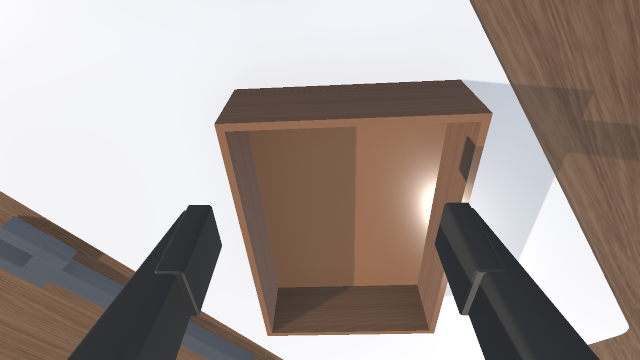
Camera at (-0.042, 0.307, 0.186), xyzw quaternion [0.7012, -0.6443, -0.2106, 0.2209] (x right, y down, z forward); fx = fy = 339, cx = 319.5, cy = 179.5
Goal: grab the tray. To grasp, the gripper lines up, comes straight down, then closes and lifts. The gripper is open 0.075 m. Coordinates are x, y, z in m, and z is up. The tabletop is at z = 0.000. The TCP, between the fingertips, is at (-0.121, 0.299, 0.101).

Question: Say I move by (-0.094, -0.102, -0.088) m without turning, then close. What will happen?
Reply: It's held firmly, and lifts cleanly.

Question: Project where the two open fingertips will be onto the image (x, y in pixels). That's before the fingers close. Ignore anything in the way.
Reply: (402, 246) and (507, 246)

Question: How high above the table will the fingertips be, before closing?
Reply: 0.014 m

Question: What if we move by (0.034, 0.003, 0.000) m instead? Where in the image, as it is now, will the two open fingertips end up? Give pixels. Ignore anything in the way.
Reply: (194, 136) and (462, 132)

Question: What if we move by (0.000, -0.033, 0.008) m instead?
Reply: (314, 250) and (547, 248)

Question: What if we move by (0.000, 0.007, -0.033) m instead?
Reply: (220, 170) and (399, 168)

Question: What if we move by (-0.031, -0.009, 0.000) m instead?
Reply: (248, 285) and (439, 284)
